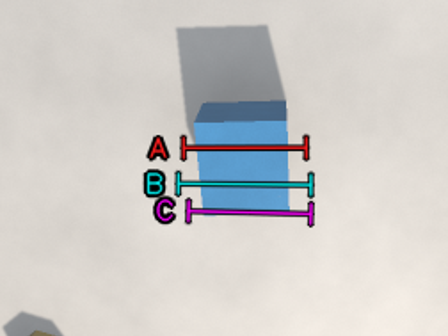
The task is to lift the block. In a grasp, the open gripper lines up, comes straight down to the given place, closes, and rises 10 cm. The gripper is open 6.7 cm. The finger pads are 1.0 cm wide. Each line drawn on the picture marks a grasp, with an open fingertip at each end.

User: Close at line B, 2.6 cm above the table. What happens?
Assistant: It's held firmly, and lifts cleanly.
